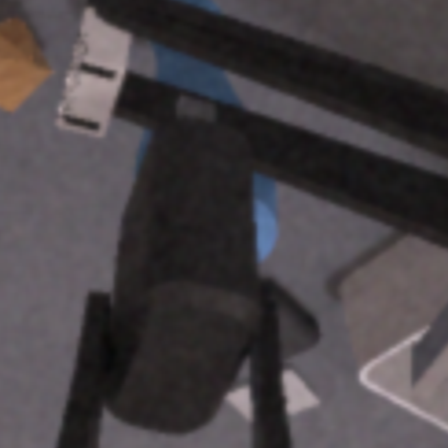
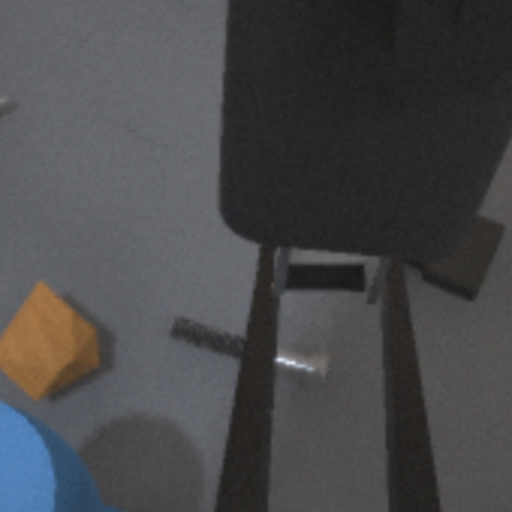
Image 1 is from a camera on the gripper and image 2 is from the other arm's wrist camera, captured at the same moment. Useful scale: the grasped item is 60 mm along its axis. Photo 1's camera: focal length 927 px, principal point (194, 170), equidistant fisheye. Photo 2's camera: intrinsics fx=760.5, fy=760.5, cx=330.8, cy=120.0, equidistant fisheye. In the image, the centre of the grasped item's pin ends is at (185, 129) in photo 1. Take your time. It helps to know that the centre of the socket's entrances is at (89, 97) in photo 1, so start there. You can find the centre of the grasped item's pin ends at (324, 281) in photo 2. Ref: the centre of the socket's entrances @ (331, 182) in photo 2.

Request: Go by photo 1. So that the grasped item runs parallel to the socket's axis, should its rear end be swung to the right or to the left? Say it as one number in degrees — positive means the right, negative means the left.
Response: -1

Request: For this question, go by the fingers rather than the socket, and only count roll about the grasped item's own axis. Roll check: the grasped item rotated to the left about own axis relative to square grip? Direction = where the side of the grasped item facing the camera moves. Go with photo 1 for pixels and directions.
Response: no

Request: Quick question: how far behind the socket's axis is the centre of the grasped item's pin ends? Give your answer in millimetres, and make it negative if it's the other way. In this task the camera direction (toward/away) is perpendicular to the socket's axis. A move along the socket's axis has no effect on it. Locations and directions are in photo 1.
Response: +4

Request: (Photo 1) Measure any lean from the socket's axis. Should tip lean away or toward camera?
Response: toward

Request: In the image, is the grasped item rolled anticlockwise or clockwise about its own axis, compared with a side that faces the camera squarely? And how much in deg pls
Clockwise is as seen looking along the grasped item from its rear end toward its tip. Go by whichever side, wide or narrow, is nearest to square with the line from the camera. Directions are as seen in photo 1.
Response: 16° clockwise
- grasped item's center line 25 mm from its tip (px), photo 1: (183, 213)
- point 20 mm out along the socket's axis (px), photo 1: (74, 172)
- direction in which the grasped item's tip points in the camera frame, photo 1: [0.01, -0.58, 0.82]
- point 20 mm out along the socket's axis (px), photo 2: (332, 88)
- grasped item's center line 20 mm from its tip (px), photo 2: (346, 191)
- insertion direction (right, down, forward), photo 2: [-0.01, 0.70, 0.72]
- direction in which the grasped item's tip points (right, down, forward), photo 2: [-0.13, 0.70, 0.70]
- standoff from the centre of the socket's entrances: 1 mm
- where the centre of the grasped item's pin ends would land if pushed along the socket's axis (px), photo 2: (324, 285)
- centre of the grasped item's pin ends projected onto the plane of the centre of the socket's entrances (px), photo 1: (186, 126)

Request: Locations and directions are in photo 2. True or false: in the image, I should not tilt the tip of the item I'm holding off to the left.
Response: True

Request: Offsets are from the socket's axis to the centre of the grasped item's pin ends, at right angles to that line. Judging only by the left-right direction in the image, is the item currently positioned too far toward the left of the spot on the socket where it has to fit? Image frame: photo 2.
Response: Yes

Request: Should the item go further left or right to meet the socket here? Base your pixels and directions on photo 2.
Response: right
